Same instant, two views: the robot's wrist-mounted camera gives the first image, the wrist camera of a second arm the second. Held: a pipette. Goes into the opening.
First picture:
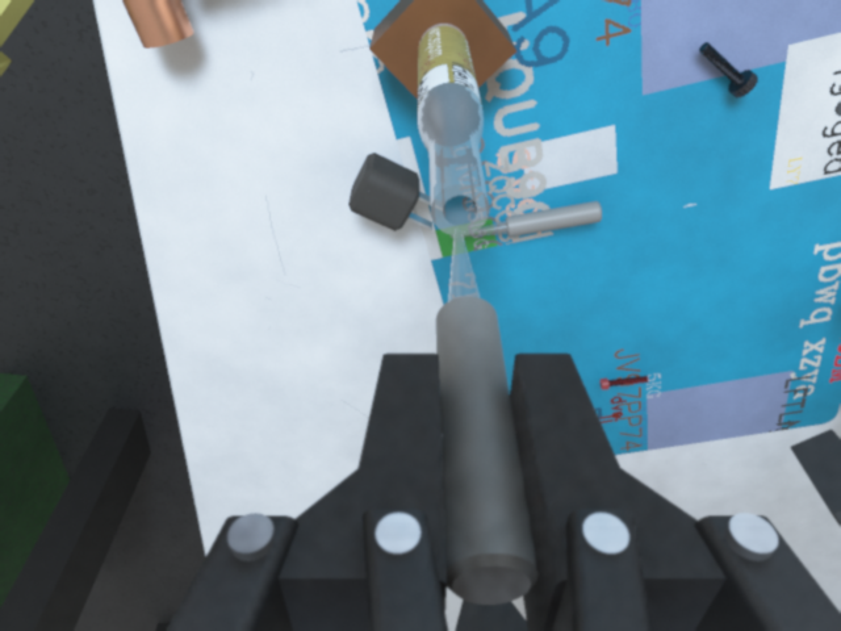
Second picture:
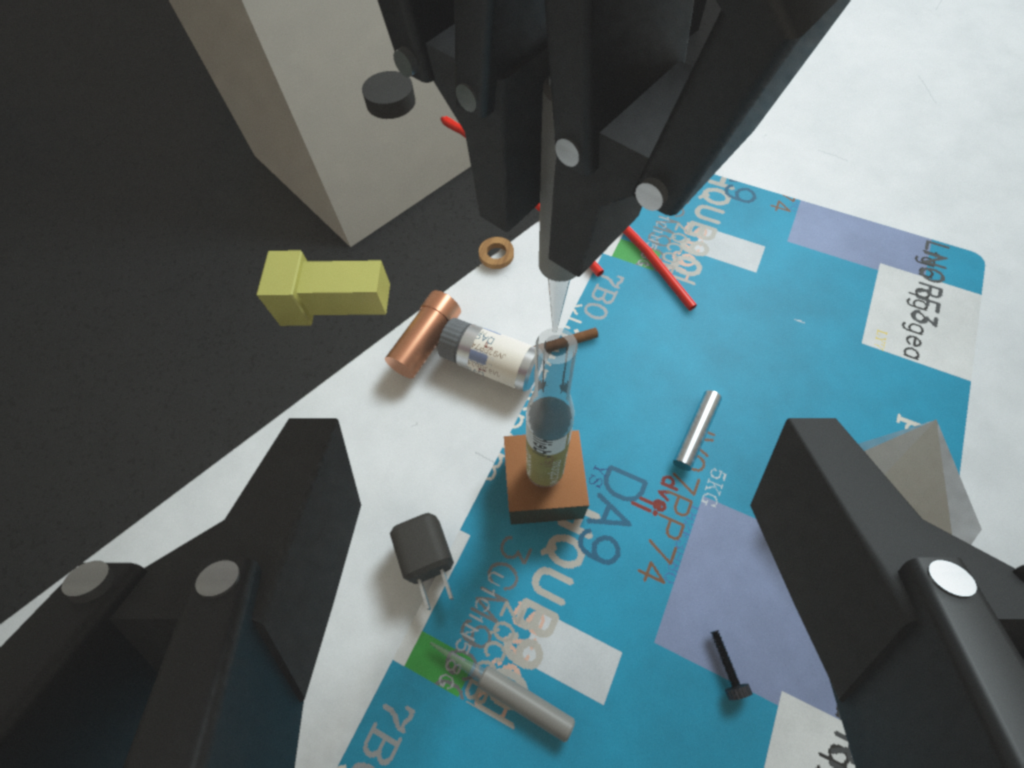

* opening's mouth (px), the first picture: (460, 210)
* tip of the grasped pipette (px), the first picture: (457, 229)
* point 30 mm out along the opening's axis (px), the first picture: (468, 287)
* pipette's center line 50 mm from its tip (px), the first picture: (473, 394)
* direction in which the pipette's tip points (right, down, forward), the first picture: [0.00, -0.63, 0.78]
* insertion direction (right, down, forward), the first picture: [0.00, -0.63, 0.78]
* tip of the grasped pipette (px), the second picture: (554, 330)
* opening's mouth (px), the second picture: (556, 345)
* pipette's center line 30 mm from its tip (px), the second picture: (559, 268)
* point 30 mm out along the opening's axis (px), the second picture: (561, 289)
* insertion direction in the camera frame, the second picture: [0.03, 0.45, 0.89]
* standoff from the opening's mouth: 8.1 mm
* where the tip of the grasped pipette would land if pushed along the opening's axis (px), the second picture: (553, 344)
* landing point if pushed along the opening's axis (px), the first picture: (456, 211)
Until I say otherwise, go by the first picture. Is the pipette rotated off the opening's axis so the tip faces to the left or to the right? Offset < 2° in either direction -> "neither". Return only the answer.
neither
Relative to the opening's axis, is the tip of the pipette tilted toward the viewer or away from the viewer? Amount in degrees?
0°
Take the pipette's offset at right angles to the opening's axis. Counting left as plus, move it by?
-0.9 mm
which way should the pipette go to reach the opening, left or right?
right
